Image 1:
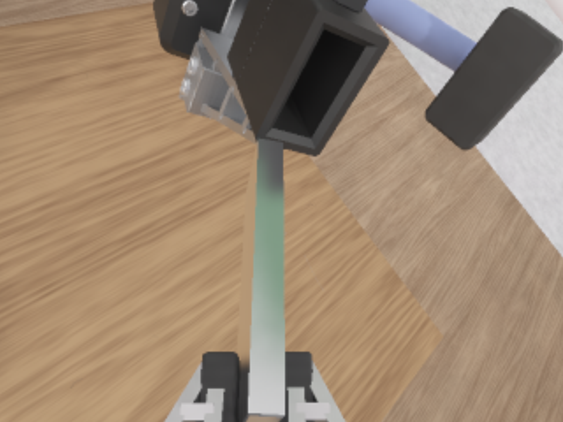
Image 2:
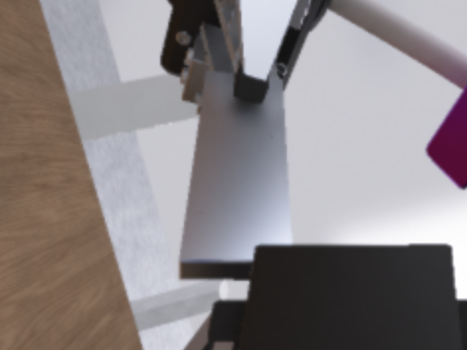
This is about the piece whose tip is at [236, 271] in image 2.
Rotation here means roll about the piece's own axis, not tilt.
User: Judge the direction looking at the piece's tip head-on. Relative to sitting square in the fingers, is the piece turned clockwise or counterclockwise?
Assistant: counterclockwise

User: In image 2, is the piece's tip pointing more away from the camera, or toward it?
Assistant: toward

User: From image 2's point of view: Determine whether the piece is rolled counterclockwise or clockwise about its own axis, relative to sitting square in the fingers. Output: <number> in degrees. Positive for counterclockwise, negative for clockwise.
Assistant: 12
